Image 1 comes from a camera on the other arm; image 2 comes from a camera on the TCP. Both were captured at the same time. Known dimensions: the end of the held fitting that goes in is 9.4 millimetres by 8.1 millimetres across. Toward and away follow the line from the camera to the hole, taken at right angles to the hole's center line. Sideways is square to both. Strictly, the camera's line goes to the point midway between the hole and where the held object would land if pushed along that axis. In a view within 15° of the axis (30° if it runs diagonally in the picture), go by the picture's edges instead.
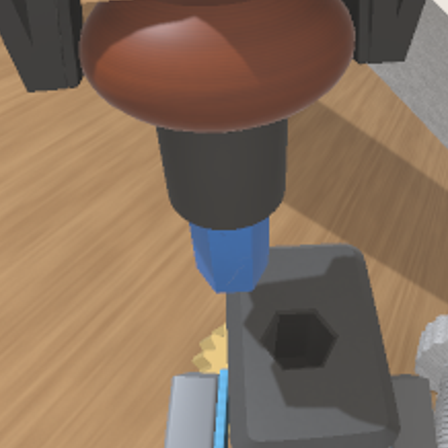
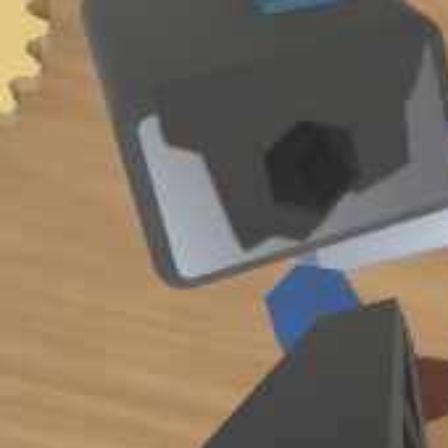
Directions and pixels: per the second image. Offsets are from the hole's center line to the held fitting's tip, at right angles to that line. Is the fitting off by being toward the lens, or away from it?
Away from the lens, 7.4 mm.
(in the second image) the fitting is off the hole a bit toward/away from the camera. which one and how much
away, 7.4 mm
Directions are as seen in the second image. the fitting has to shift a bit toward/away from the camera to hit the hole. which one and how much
toward, 7.4 mm
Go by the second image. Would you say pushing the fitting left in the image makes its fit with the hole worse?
Yes
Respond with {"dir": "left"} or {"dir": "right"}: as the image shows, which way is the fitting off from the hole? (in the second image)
{"dir": "left"}
